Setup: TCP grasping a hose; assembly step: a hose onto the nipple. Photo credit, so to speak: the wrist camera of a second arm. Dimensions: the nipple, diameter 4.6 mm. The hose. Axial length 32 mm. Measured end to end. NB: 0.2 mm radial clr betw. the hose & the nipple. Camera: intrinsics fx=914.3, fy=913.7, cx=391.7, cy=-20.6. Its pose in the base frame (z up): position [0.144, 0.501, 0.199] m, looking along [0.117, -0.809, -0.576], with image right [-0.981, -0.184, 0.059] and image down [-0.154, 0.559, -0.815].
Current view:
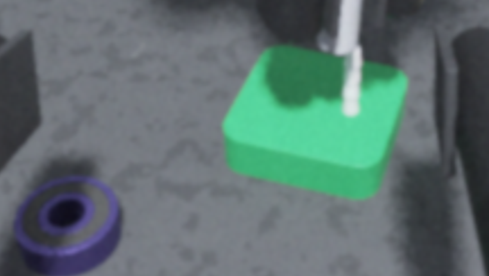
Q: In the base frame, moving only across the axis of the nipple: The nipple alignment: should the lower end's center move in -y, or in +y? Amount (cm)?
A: -y, 1.15 cm
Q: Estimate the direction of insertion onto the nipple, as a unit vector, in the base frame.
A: [0.00, 0.00, -1.00]
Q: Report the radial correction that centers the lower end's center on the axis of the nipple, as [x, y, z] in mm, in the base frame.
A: [-2.0, -11.5, 0.0]
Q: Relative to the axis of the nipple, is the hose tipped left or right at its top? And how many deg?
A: right, 2.9°
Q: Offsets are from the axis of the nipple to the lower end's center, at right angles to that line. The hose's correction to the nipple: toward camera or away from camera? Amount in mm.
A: Away from camera, 10.8 mm.
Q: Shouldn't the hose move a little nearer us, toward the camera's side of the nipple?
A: No
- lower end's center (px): [337, 42]
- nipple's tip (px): [353, 48]
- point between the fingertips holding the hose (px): [339, 10]
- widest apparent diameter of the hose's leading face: 39 px
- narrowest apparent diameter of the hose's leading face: 24 px
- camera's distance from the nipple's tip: 24.8 cm
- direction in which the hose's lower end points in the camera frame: [-0.11, 0.82, 0.56]
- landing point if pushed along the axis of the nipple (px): [336, 74]
